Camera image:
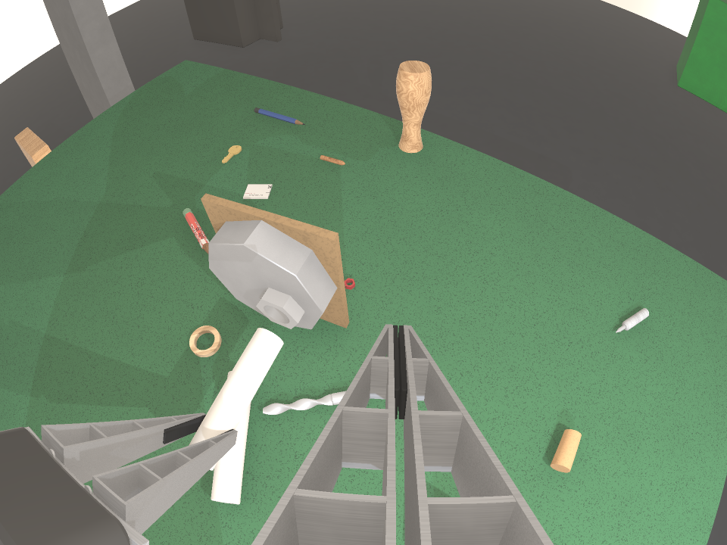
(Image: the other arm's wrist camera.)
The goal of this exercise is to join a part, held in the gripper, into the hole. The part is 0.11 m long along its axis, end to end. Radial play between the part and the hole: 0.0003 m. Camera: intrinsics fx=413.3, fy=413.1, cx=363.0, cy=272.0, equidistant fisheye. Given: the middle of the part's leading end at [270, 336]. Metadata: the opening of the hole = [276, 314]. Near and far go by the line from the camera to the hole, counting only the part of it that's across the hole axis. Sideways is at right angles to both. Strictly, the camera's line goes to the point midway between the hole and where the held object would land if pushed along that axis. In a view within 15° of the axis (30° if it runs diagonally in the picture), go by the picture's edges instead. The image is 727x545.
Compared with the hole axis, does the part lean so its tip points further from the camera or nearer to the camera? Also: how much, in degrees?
0 degrees
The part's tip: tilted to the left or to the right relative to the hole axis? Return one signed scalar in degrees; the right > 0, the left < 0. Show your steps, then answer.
Tip at [270, 336]
50 mm back along its center line: [237, 392]
If it were straight, that would be at [237, 392]
The difference has a component of 0.3 px to the right
At about 1.38 px/mm, that's 0.3 / 1.38 = 0.2 mm
Its back end leans asin(0.2 / 50) = 0° that way
Answer: 0
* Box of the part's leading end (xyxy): [257, 327, 283, 345]
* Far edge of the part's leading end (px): [267, 340]
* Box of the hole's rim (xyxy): [263, 305, 289, 323]
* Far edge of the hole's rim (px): [273, 319]
